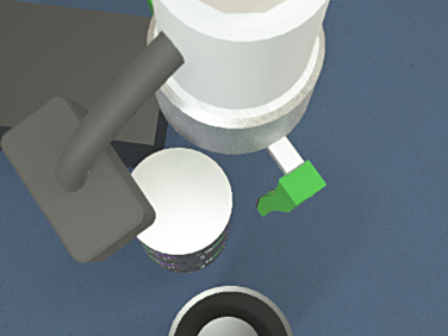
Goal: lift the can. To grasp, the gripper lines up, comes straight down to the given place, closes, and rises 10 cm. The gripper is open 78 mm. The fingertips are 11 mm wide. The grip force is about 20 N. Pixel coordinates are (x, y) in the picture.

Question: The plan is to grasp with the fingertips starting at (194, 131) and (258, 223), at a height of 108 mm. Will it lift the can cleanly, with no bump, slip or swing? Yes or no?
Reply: No
